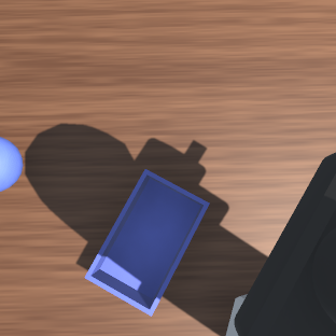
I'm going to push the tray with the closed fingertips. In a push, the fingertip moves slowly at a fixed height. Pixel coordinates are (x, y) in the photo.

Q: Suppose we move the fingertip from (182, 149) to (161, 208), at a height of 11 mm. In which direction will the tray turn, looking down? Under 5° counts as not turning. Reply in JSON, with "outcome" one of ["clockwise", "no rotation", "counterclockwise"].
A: {"outcome": "no rotation"}

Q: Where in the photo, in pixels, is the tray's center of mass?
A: (150, 237)

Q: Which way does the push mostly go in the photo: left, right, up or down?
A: down
